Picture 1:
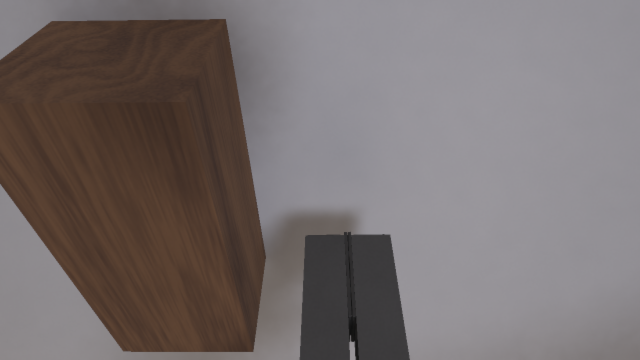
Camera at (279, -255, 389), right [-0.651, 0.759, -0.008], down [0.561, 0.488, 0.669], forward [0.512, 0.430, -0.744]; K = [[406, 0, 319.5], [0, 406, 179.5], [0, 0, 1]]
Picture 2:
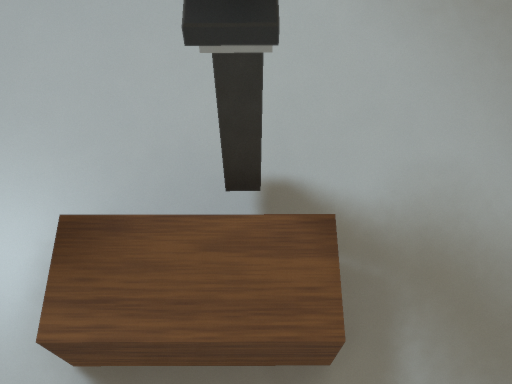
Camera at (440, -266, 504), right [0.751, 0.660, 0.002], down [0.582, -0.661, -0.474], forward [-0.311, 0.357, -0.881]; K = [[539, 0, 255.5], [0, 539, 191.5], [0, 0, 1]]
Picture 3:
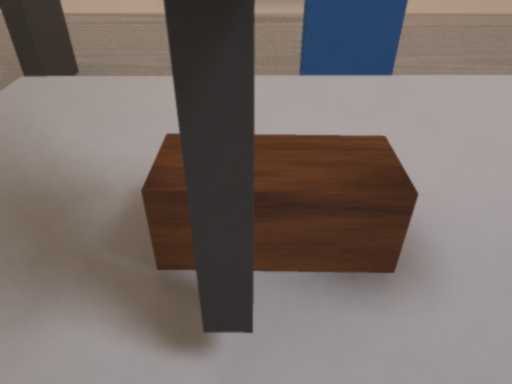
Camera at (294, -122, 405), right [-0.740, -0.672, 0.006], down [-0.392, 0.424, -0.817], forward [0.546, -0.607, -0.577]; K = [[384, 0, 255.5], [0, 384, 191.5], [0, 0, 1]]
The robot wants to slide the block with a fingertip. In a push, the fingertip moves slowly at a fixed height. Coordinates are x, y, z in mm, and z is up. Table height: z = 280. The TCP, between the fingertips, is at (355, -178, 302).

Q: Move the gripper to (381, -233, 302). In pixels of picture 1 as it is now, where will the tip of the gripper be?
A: (161, 210)

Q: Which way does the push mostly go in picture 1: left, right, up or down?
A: left

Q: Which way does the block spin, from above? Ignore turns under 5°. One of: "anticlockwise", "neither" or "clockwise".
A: neither

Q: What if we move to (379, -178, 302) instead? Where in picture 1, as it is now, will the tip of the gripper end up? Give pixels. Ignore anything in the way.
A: (302, 277)
